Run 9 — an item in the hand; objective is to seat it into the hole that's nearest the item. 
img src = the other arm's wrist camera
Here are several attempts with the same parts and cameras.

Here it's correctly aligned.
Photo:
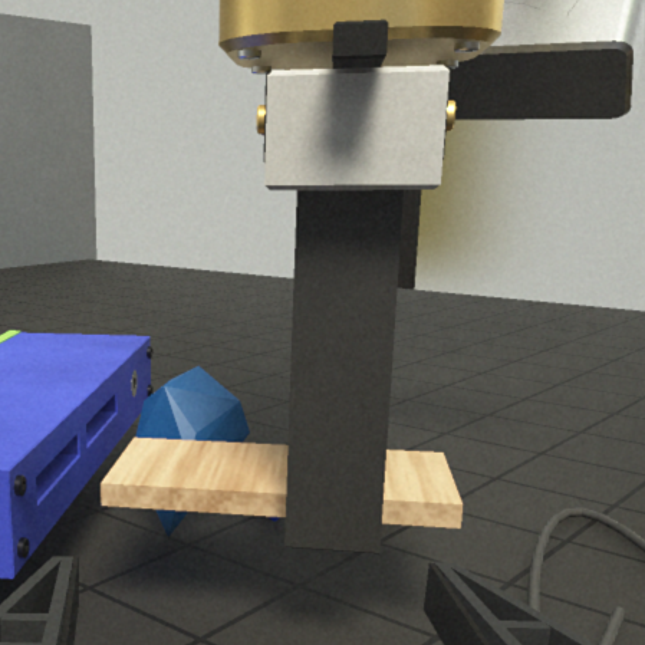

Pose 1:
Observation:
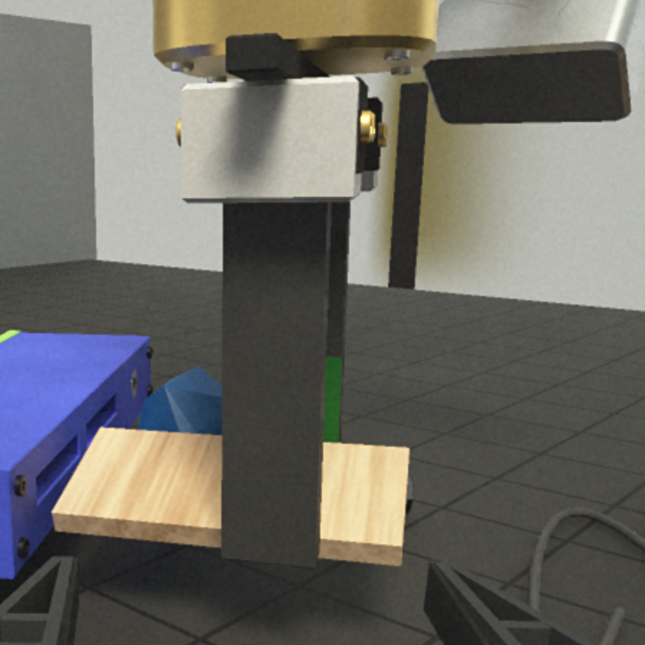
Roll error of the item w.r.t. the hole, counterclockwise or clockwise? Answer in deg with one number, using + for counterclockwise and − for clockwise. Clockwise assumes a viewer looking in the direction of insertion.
17
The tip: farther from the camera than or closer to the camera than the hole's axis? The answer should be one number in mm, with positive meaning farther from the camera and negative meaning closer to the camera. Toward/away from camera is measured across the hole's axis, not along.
1
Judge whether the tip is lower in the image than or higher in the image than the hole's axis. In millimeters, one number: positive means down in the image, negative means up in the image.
2
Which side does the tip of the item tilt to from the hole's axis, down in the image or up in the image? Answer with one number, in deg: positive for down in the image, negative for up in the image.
-1

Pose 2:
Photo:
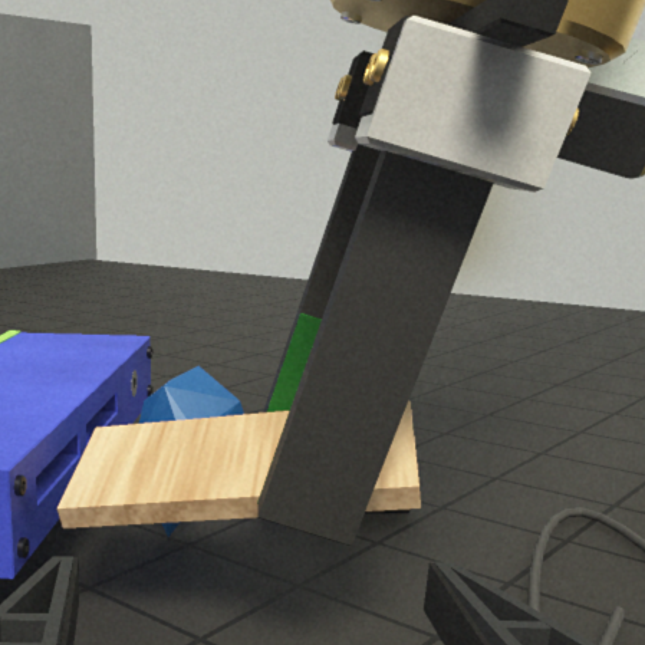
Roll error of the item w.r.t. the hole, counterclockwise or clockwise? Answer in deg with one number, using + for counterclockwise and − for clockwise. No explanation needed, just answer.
14
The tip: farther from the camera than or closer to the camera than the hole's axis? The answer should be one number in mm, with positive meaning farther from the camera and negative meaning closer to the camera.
-5
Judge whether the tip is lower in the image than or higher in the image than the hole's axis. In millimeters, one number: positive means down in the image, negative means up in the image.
2
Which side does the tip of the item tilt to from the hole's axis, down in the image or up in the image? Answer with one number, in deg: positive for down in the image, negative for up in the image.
7

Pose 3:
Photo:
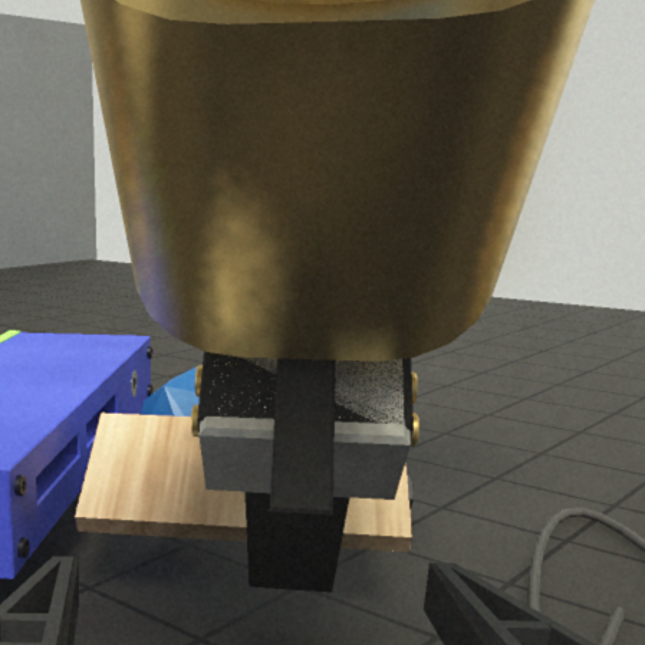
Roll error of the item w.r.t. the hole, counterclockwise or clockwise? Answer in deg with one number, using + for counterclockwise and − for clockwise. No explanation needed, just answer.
28
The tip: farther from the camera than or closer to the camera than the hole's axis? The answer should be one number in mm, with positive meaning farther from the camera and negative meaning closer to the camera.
8
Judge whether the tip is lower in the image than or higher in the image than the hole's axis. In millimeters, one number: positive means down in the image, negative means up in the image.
1
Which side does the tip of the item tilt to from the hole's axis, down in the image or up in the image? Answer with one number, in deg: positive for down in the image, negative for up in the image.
0

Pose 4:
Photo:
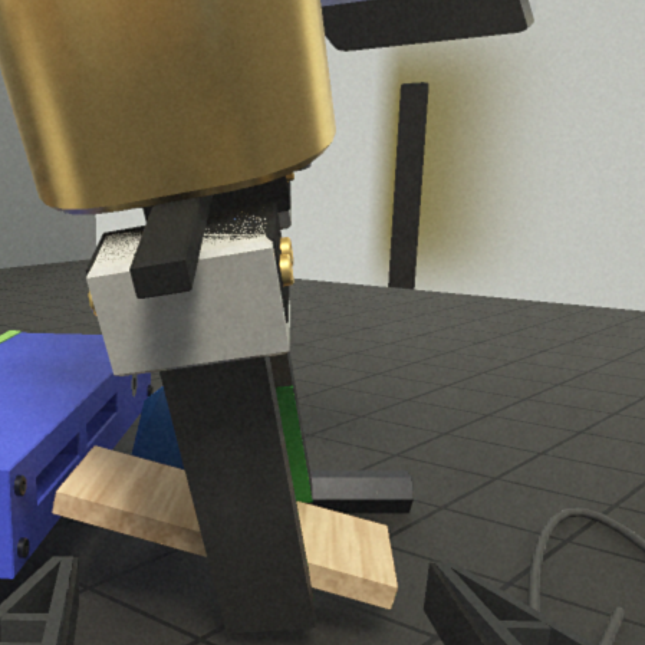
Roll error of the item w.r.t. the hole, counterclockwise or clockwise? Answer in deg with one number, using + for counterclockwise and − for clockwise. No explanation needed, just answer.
0
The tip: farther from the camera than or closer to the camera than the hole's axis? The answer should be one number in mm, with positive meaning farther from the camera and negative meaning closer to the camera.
-1
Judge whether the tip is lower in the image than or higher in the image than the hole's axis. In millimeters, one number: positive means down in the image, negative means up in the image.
3
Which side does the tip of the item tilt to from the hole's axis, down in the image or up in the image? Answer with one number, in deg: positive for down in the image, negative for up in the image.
-12

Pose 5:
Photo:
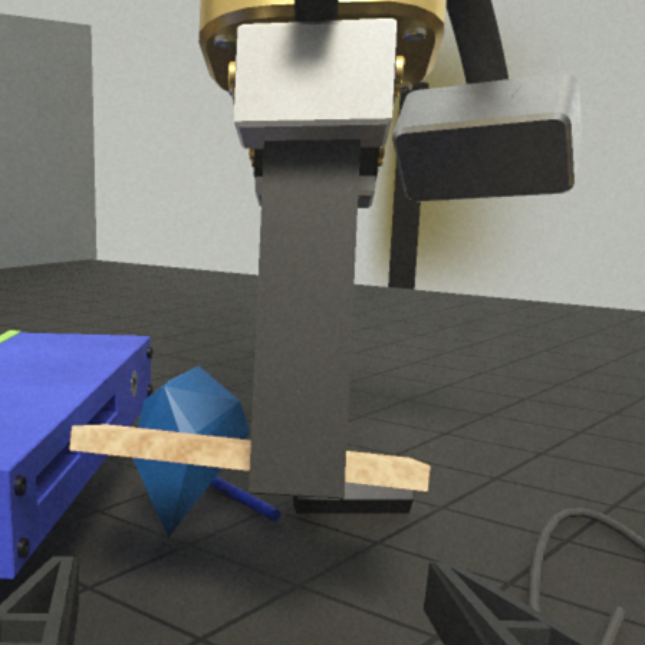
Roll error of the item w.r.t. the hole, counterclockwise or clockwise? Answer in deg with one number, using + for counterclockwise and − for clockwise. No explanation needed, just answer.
-15
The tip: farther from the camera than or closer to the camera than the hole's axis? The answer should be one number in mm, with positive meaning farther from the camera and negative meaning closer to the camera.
-2
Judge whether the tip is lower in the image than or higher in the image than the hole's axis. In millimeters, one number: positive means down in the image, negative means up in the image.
-8
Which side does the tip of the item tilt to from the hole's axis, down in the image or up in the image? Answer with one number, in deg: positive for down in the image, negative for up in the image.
-4

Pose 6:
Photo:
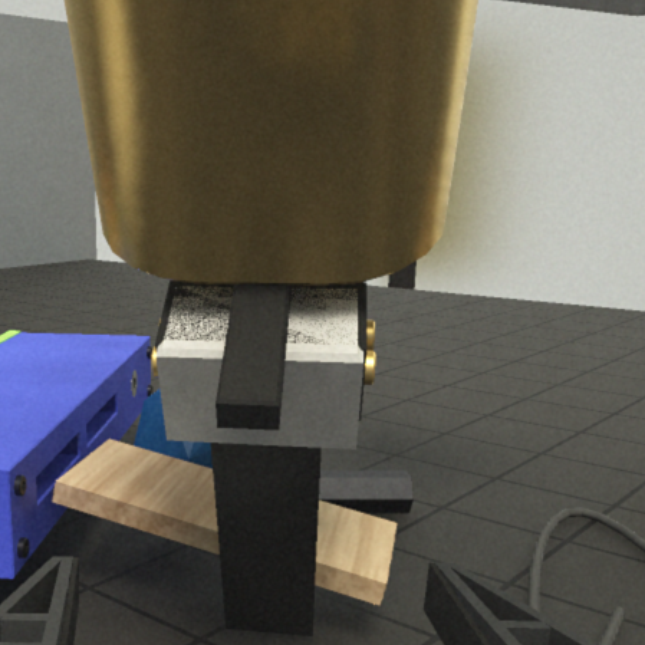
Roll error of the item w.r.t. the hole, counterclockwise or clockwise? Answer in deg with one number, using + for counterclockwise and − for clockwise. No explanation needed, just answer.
1
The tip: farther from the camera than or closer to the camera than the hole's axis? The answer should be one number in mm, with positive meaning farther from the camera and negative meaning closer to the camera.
7
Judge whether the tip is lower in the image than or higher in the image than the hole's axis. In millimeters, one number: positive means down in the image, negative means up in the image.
0
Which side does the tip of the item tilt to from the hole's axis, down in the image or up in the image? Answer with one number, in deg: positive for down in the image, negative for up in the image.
-13
